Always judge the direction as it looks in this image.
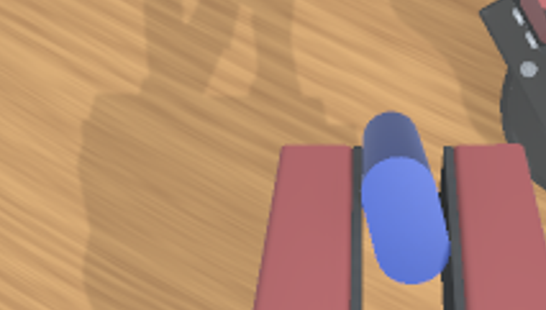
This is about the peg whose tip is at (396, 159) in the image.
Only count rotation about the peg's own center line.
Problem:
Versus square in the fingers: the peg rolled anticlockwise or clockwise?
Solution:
anticlockwise
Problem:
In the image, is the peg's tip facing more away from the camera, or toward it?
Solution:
away
